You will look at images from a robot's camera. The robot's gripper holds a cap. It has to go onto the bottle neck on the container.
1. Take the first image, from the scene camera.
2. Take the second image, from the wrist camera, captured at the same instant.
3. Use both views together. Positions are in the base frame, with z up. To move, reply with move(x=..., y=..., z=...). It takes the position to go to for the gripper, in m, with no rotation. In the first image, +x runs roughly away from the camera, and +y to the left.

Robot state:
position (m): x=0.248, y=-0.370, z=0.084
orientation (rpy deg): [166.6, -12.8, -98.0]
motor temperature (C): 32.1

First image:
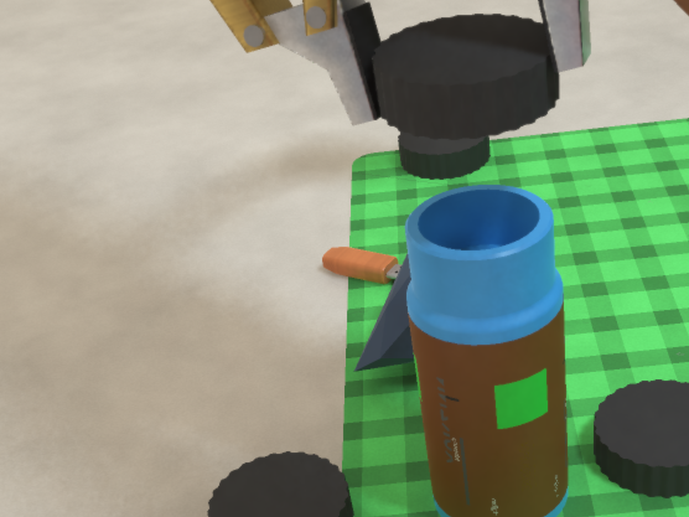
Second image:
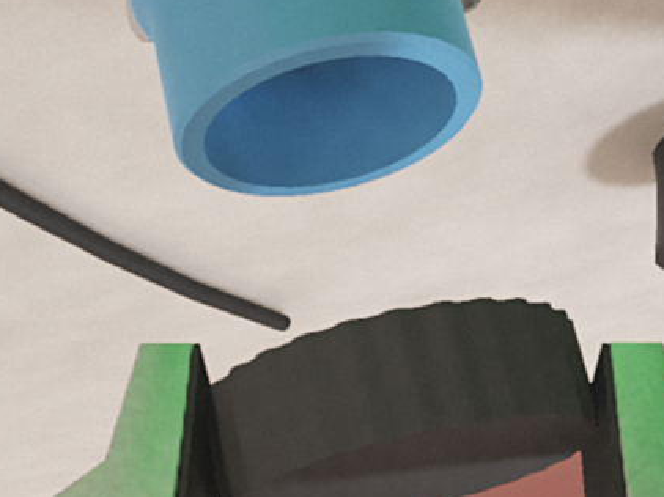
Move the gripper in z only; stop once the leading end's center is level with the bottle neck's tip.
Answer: move(x=0.248, y=-0.370, z=0.054)
